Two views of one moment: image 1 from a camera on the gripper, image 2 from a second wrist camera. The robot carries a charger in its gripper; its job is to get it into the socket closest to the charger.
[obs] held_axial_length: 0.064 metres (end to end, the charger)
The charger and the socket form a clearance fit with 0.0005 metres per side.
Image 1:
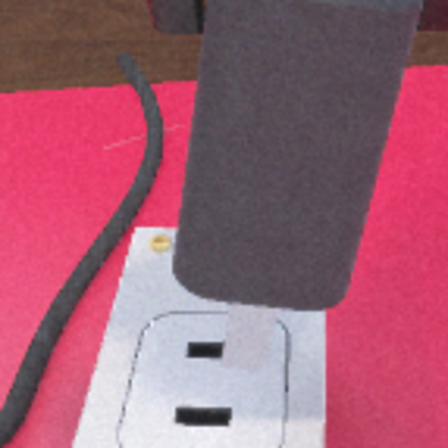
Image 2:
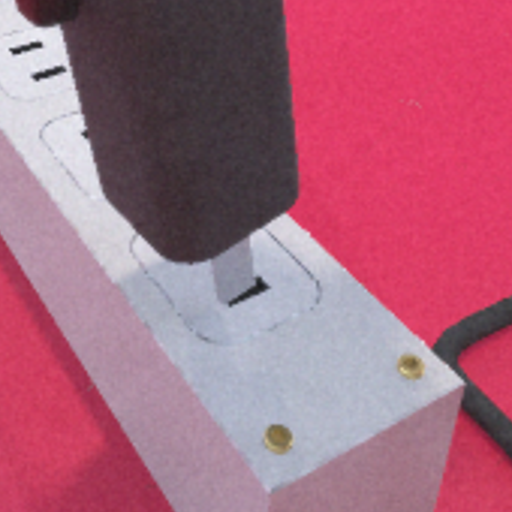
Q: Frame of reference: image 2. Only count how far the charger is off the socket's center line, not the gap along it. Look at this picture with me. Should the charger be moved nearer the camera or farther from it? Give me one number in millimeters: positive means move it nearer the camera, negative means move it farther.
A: -6.5 mm
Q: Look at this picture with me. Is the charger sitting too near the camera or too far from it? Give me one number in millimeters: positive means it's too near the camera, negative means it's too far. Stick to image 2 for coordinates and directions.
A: +6.5 mm
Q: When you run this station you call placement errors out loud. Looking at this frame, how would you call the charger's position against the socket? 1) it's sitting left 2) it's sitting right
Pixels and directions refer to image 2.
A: 1
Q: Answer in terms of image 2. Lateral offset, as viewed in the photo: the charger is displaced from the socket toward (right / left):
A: Left
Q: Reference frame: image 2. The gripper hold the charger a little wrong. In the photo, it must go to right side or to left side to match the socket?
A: Right side
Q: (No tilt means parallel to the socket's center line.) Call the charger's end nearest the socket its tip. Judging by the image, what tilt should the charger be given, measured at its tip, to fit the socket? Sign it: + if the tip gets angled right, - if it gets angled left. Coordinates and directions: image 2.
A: -8°
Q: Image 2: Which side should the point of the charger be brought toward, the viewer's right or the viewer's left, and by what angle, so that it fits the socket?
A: The viewer's left, 8°
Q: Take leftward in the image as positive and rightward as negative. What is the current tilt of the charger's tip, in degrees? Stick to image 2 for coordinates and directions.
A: -8°
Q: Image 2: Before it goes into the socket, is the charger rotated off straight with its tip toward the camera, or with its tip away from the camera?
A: It's rotated with its tip away from the camera.
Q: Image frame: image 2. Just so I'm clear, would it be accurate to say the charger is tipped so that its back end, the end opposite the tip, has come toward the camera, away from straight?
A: Yes
